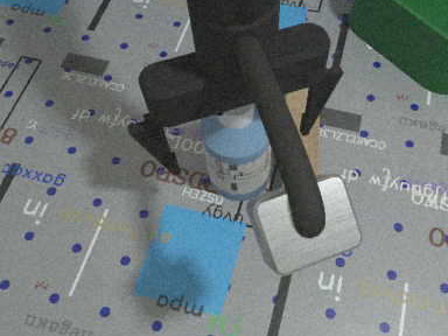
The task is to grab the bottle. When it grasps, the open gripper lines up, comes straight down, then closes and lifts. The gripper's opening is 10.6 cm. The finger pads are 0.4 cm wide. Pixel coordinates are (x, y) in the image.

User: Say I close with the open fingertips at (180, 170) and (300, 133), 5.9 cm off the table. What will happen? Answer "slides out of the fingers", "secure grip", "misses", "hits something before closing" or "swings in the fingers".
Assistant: secure grip
